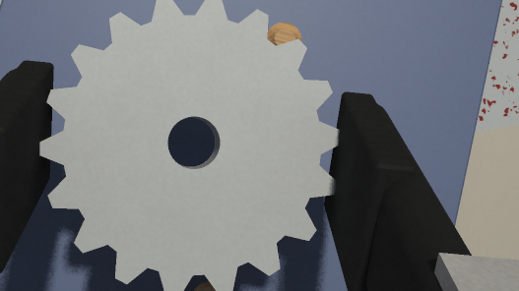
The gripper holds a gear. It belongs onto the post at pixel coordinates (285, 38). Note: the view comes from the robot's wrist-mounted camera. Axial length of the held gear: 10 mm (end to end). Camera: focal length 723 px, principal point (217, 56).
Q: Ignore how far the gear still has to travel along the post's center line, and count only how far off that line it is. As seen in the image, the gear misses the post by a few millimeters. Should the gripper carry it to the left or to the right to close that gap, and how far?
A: To the right, 21 mm

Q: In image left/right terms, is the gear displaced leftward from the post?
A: Yes

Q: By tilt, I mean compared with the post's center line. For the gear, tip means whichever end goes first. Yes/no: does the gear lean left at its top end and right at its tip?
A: no

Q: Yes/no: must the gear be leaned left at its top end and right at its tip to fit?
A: yes

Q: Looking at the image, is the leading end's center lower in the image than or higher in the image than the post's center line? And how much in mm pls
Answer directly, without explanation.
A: Lower, 23 mm

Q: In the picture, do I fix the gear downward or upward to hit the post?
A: Fix it upward in the picture.

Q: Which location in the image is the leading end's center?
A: (190, 142)

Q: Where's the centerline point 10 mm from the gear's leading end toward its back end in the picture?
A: (194, 142)

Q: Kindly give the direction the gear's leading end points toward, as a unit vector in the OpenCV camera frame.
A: [-0.10, 0.11, 0.99]

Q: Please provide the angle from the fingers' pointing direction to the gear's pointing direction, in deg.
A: 24°

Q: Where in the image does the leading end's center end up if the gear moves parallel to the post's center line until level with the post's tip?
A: (189, 143)
